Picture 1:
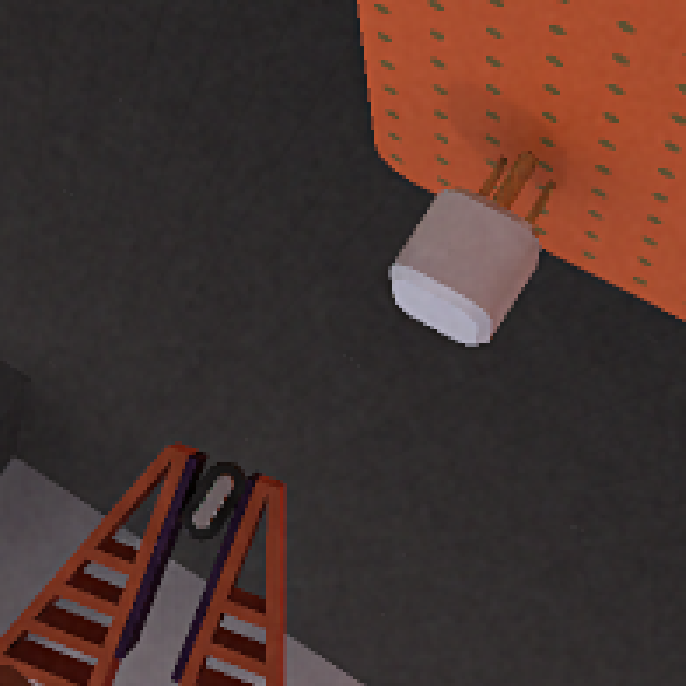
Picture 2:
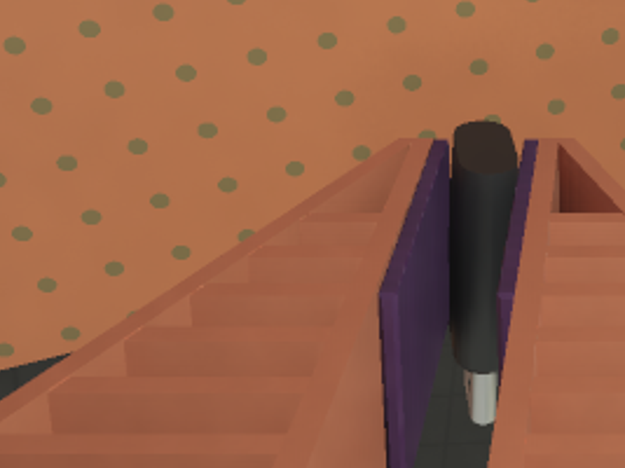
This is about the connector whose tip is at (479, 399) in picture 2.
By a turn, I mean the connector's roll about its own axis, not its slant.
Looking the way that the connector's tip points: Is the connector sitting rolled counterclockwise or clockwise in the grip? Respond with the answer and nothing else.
counterclockwise

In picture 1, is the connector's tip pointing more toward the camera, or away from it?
toward

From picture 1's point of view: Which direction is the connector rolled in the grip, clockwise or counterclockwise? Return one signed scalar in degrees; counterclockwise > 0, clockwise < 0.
-12
